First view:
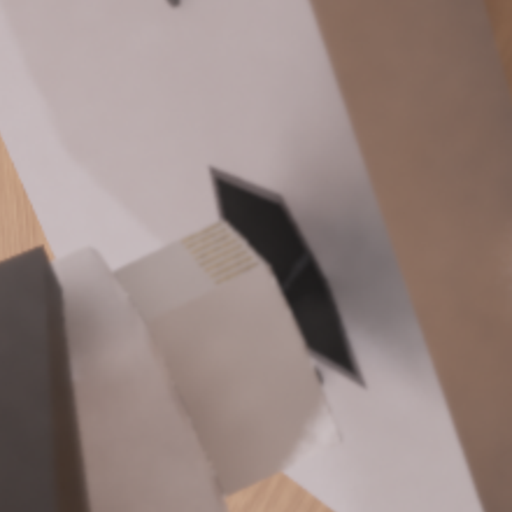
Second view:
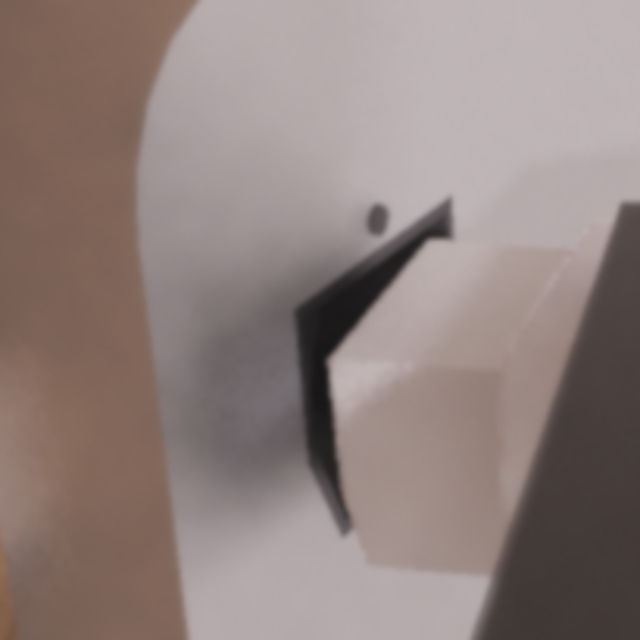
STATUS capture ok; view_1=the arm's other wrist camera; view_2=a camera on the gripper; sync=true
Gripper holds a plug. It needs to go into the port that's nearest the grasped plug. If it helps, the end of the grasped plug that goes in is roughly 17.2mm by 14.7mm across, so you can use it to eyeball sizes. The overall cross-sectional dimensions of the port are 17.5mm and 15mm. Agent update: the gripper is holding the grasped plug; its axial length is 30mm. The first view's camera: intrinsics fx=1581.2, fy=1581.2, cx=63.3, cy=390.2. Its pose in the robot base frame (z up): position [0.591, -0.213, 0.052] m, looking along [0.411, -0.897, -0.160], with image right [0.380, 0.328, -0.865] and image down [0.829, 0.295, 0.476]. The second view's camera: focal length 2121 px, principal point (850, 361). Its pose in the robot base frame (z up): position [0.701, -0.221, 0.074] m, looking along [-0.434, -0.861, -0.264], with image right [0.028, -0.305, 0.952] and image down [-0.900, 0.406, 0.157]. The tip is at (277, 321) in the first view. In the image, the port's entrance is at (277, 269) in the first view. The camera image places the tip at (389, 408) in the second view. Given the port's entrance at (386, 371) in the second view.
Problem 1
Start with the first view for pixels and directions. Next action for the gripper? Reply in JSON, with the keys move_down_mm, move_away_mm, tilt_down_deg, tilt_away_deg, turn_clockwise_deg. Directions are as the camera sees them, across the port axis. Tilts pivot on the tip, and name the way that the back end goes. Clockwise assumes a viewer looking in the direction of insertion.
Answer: {"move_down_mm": -3.6, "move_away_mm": 5.1, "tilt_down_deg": 4, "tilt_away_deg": -9, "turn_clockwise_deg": 0}
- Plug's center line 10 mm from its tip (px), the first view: (161, 375)
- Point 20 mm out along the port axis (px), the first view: (66, 386)
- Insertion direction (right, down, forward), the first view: [0.86, -0.48, 0.16]
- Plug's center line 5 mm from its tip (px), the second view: (471, 414)
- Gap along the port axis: 3.7 mm
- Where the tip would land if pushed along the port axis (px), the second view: (335, 398)
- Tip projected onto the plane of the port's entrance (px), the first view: (317, 299)
